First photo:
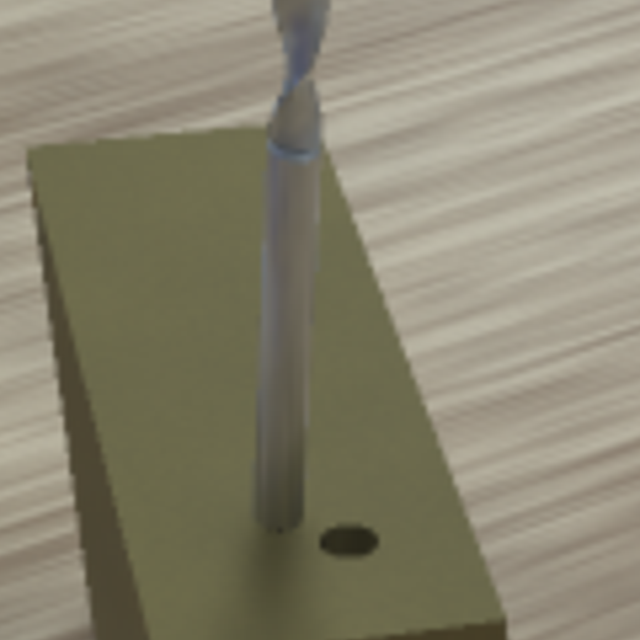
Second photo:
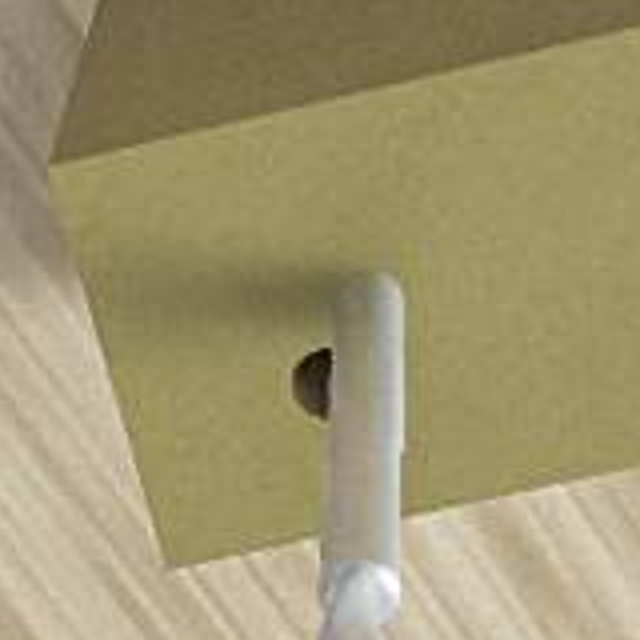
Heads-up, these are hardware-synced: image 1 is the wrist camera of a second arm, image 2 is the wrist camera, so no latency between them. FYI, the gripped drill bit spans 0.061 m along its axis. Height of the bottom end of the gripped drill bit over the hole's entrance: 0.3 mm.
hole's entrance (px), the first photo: (348, 541)
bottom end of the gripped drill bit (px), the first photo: (277, 519)
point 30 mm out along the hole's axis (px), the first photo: (319, 109)
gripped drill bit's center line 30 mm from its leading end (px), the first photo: (296, 102)
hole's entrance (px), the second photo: (329, 383)
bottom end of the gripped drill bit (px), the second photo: (368, 297)
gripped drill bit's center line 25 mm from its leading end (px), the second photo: (359, 566)
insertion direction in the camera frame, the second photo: [-0.02, -0.43, 0.90]
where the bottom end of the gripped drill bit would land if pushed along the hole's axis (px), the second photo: (368, 295)
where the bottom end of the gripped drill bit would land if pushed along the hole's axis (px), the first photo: (278, 523)

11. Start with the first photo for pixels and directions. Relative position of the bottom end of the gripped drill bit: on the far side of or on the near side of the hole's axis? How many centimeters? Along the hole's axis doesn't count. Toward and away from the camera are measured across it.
far side, 0.2 cm

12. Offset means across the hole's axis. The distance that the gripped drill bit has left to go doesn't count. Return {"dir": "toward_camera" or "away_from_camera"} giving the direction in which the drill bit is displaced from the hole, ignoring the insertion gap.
{"dir": "away_from_camera"}

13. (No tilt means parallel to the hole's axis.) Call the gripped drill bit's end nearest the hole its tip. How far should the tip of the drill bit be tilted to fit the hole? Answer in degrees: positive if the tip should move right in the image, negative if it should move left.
+6°

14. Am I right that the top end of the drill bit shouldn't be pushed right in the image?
Yes

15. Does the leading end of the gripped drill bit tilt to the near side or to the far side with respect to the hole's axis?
far side

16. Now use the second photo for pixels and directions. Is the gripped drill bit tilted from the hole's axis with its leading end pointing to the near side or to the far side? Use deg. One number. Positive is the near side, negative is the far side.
6

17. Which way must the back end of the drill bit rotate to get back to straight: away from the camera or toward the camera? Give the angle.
Toward the camera, 6°
